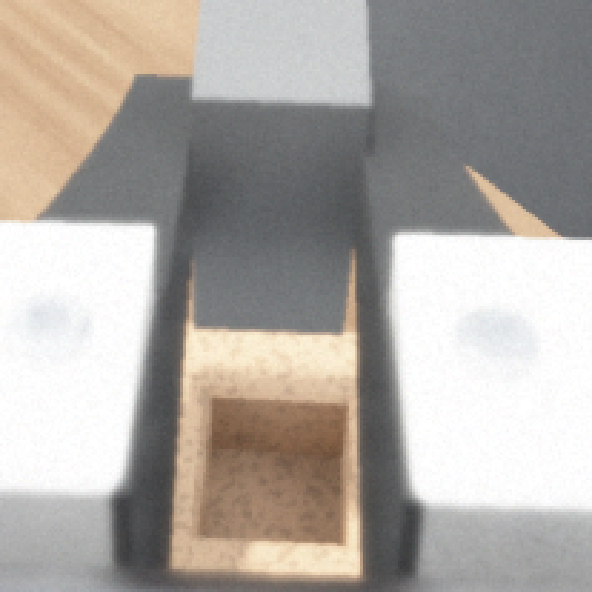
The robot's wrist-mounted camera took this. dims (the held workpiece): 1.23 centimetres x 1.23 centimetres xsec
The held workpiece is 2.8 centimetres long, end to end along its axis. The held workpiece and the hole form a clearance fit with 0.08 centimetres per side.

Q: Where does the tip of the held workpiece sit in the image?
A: (270, 269)

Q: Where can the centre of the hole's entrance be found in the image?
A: (276, 464)

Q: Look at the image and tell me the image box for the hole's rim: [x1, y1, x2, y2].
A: [198, 392, 349, 542]

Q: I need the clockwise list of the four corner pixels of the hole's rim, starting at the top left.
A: (210, 392), (349, 401), (347, 542), (198, 533)

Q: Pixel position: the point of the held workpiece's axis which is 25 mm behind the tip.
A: (281, 66)

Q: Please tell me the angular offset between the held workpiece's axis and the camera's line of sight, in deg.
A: 35.1 deg

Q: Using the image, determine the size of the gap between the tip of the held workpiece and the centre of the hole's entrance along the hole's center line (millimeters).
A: 27.4 mm

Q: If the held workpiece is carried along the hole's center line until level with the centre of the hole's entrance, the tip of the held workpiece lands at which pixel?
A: (264, 419)

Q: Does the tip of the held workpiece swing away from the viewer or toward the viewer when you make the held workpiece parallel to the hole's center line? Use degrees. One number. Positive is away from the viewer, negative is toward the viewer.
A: 3.5

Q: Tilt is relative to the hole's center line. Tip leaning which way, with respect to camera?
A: Toward the camera.

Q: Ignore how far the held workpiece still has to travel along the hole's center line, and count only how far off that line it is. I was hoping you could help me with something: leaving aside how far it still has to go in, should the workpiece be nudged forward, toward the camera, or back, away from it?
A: forward

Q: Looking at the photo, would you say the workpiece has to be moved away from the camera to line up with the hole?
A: No

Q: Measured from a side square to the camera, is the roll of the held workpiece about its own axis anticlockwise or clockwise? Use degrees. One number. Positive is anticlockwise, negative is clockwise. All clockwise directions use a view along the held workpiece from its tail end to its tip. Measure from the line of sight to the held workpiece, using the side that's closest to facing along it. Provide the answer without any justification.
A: 1.2

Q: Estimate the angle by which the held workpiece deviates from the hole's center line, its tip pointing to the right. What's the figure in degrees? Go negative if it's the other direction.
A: -0.5
